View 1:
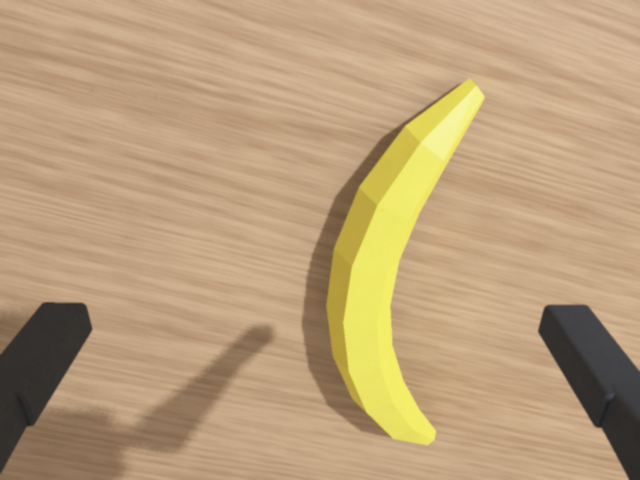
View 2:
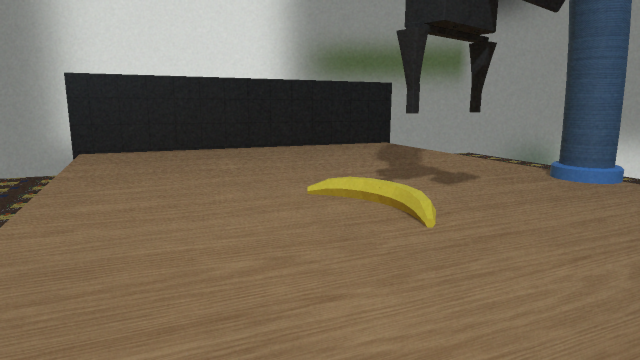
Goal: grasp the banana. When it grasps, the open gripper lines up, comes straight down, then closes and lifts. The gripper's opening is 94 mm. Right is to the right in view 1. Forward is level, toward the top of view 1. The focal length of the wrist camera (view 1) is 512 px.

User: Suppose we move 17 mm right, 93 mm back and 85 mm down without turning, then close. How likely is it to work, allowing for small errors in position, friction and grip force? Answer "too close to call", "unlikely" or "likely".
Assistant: too close to call

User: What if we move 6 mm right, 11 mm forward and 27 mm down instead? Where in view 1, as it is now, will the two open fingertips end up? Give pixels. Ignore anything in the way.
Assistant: (147, 211) and (529, 213)

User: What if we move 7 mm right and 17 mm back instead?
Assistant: (138, 378) and (556, 379)

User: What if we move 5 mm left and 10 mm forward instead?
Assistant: (56, 274) and (527, 277)

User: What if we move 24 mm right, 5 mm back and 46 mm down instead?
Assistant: (236, 234) and (556, 235)
